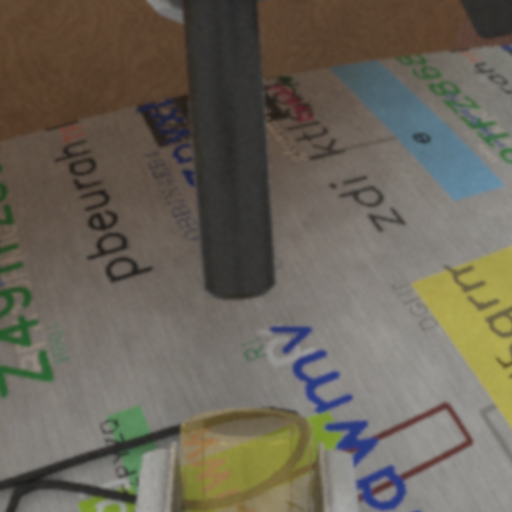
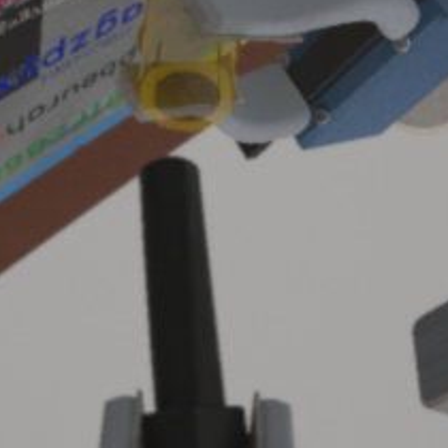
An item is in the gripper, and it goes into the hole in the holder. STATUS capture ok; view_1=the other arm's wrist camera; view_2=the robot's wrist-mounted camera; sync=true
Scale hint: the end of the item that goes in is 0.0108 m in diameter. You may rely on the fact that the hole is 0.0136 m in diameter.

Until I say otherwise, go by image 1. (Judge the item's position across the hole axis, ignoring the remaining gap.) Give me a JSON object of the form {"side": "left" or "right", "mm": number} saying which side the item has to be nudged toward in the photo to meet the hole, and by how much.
{"side": "right", "mm": 1.0}

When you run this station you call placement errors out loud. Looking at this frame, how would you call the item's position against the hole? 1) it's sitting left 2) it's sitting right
1

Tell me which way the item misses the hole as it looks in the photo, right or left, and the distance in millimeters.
Left, 1.0 millimeters

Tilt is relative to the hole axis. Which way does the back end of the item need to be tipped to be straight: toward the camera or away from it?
The back end needs to be tipped away from the camera.

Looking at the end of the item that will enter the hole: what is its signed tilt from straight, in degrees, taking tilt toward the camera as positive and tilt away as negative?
-10°

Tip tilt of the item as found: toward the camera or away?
As found, the tip is tilted 10° away from the camera.

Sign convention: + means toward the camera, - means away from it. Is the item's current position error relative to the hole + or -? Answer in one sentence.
The error is -.

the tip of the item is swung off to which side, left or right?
right

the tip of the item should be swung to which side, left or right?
left
